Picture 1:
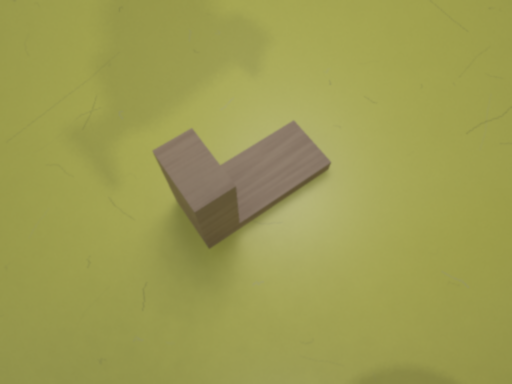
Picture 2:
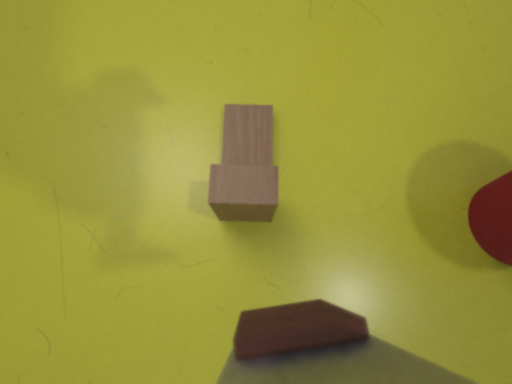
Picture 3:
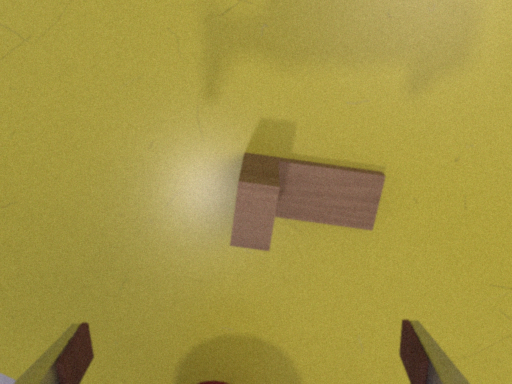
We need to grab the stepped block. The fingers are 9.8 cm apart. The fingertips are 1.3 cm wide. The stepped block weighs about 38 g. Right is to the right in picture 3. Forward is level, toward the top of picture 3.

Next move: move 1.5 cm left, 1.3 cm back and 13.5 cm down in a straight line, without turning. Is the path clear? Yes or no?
Yes
